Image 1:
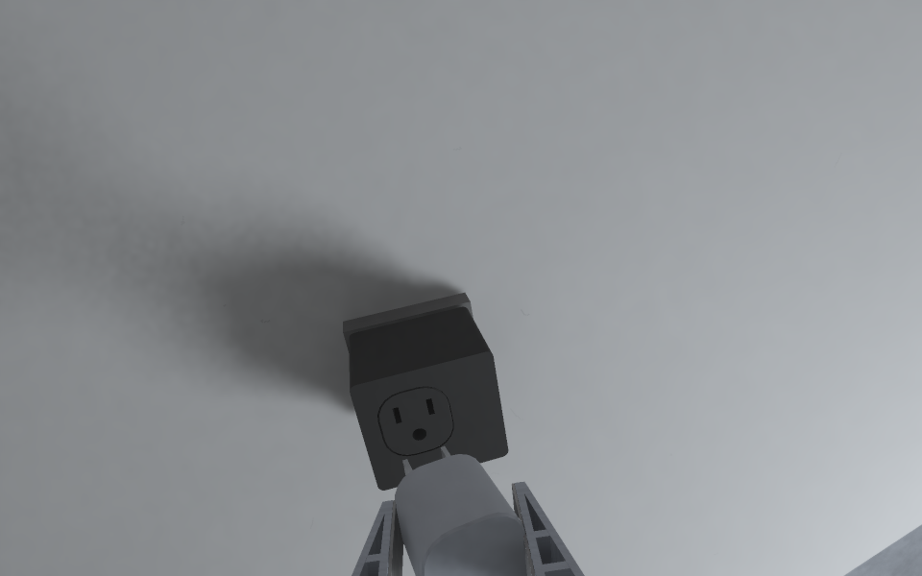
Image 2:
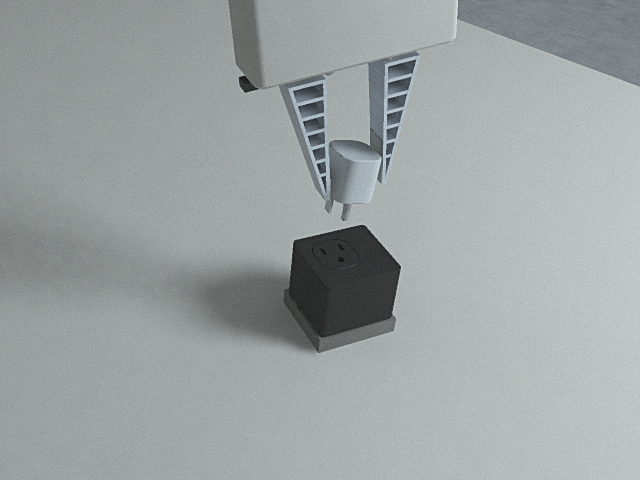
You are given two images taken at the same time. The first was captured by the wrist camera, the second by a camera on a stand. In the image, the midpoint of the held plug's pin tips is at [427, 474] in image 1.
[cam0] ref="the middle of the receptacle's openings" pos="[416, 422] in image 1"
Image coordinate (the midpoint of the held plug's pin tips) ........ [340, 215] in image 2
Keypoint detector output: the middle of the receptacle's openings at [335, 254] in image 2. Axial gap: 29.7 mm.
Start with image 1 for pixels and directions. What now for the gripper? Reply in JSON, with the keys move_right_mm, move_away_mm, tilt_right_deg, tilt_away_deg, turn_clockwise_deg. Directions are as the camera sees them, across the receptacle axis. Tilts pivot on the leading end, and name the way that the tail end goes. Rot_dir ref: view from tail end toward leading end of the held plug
{"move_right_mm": 0.0, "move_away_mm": 1.0, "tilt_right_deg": -10, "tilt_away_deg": 6, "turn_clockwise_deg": -3}
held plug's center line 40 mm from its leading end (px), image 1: [473, 562]
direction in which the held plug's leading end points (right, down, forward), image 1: [-0.36, -0.23, 0.91]
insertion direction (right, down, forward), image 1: [-0.21, -0.36, 0.91]
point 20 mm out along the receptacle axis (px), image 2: [339, 228]
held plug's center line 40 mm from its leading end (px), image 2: [354, 155]
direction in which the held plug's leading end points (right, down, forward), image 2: [-0.19, 0.87, 0.45]
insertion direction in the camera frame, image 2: [-0.09, 0.80, 0.60]
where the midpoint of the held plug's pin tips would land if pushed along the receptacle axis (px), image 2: [335, 253]
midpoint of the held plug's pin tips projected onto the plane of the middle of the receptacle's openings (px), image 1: [416, 419]

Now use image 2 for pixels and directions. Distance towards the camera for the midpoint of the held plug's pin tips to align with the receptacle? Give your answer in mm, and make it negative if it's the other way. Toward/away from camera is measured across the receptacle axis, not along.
0.9
